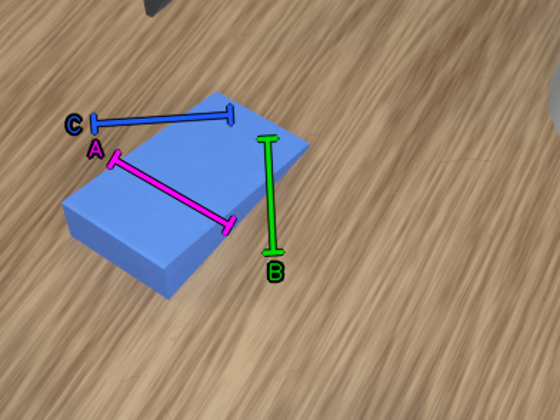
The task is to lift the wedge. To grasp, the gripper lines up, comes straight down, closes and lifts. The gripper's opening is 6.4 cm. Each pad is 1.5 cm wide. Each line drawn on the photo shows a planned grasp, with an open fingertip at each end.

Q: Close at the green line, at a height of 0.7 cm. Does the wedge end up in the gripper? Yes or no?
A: No
